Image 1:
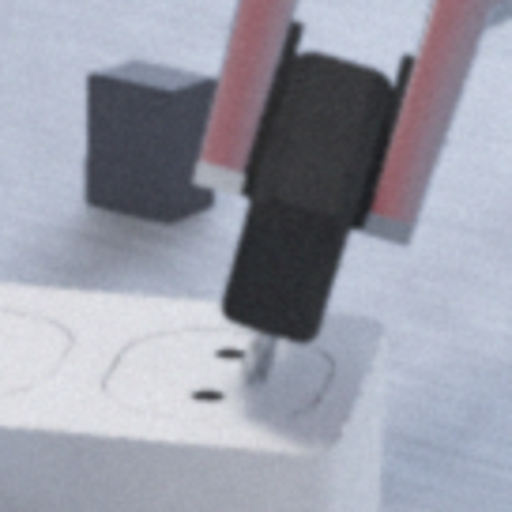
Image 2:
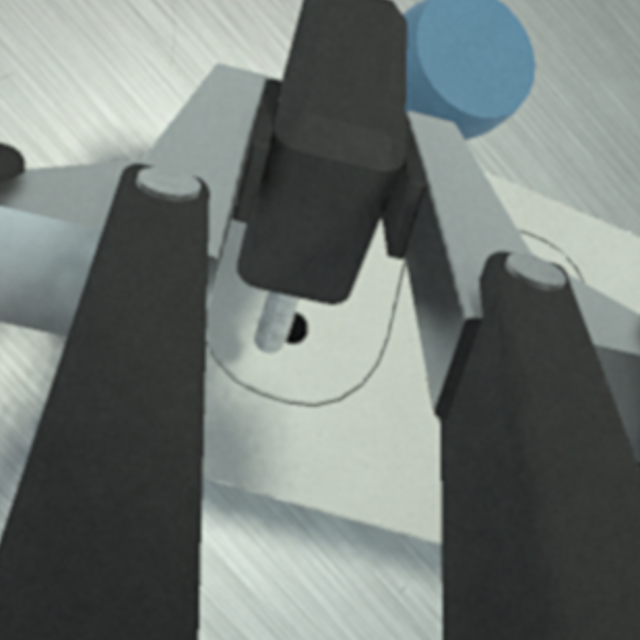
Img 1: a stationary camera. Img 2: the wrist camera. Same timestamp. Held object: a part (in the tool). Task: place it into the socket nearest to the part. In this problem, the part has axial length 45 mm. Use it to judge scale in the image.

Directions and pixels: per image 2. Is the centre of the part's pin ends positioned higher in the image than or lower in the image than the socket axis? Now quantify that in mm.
lower, 1.5 mm
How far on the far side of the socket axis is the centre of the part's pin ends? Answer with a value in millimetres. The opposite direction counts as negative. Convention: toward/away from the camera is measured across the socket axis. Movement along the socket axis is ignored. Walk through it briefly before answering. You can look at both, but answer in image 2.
Image 2: tip at (277, 290), socket at (309, 269)
Image 1: tip at (267, 328), socket at (219, 374)
Let g be the gap along the axis, d the offset away from image 2's camera, and s the offset downward in image 2
s ≈ 1.5 mm
In image 2 it looks -5.5 mm out along the axis: 0.38 g + 0.92 d - 0.01 s = -5.5
In image 1 it looks 7.1 mm out along the axis: 0.94 g - 0.14 d + 0.3 s = 7.1
Solving: g = 5.8 mm, d = -8.4 mm
=> -8.4
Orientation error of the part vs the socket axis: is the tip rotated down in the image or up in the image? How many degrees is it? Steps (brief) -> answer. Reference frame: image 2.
Tip at (277, 290)
30 mm back along its center line: (325, 141)
If it were straight, that would be at (361, 264)
The difference has a component of 131.2 px up in the image
At about 8.08 px/mm, that's 131.2 / 8.08 = 16.2 mm
Its back end leans asin(16.2 / 30) = 33° that way, so its tip points down in the image
=> down, 33 deg
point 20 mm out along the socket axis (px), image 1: (224, 246)
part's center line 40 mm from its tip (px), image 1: (318, 154)
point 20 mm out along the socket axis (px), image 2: (362, 252)
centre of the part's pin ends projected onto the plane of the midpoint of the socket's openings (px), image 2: (265, 294)
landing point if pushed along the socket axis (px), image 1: (266, 365)
